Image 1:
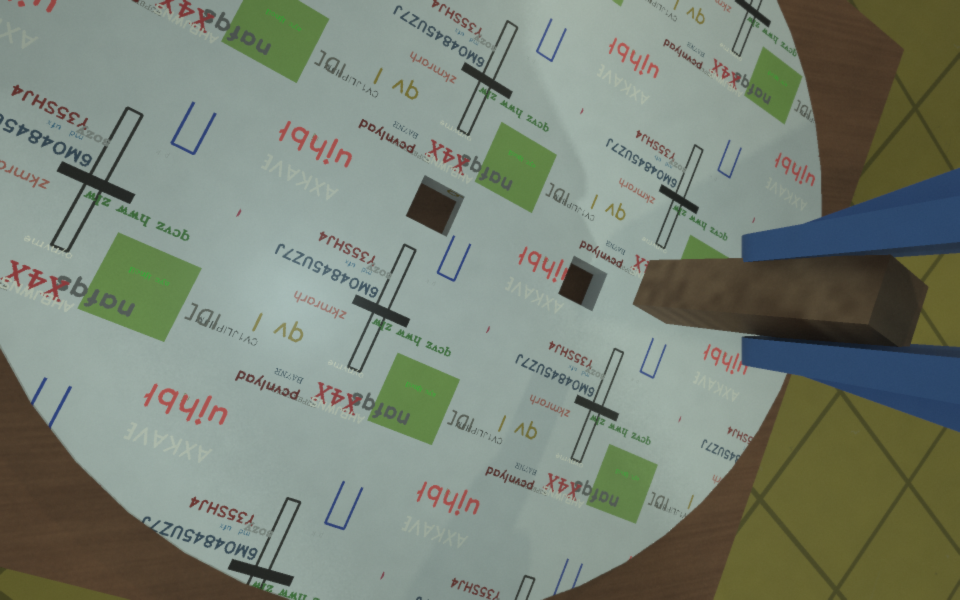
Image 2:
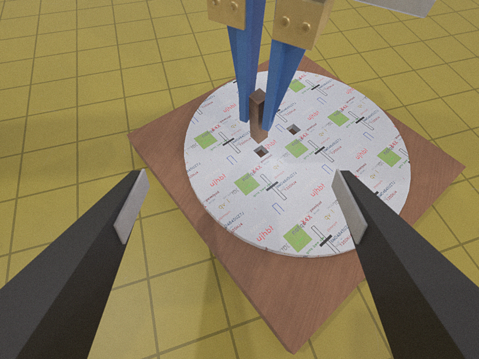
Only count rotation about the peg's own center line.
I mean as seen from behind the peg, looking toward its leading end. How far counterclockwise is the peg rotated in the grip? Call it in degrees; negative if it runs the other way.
-24
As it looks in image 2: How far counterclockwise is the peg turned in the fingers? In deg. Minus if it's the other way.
-24
